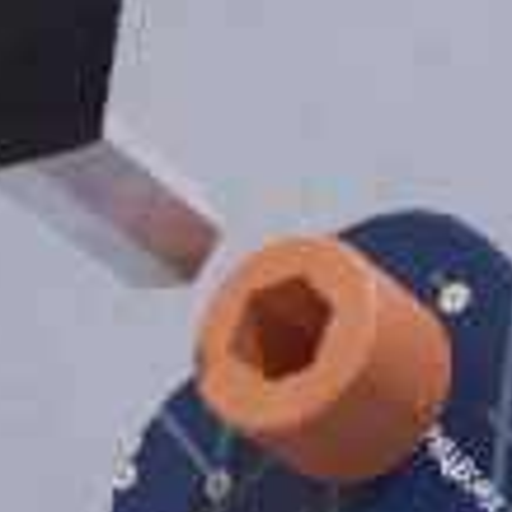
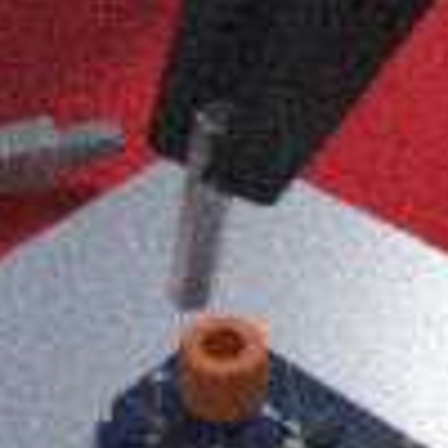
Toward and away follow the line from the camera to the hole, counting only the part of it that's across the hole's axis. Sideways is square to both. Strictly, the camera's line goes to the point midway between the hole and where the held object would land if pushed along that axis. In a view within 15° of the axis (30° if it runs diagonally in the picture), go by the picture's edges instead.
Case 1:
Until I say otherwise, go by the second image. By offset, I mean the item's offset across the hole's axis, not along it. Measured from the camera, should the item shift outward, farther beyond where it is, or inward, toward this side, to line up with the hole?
Inward

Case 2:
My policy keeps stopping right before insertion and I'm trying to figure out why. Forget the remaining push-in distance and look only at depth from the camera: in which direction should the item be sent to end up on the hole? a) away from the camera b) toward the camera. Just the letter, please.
b

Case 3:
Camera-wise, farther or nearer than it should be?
Farther

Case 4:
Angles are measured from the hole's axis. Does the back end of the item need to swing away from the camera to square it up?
Yes

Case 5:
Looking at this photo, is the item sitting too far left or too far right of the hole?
It's sitting too far left.

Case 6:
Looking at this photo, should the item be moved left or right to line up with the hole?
It should be moved right.

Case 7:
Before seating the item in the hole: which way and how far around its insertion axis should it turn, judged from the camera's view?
counterclockwise 13.1°

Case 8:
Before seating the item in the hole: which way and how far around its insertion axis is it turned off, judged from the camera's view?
clockwise 13.1°

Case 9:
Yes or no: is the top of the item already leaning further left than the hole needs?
no

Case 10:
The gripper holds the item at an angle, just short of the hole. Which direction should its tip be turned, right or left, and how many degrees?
Right, 8.0 degrees
